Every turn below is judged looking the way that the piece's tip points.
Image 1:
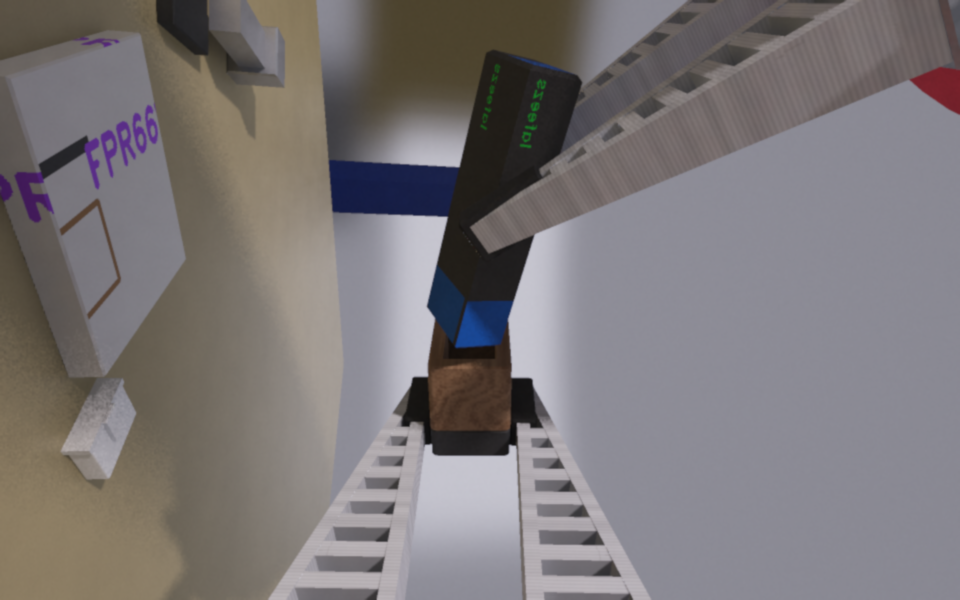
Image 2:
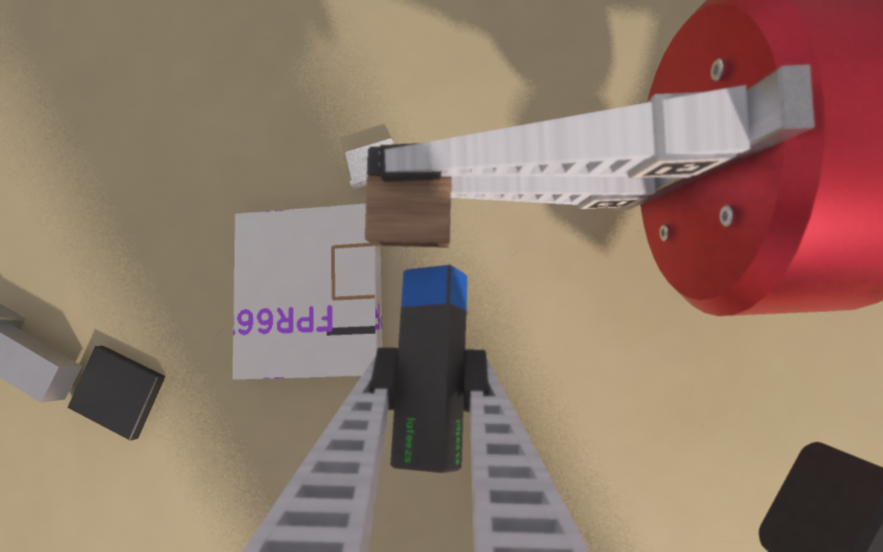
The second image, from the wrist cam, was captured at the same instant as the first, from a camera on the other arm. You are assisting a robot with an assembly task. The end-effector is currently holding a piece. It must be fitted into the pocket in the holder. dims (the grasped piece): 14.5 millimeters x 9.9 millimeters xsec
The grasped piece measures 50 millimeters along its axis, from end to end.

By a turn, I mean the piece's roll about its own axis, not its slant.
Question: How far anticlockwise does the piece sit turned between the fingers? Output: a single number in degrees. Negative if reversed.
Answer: 27
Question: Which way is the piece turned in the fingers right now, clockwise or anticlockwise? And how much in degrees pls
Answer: anticlockwise, 27°
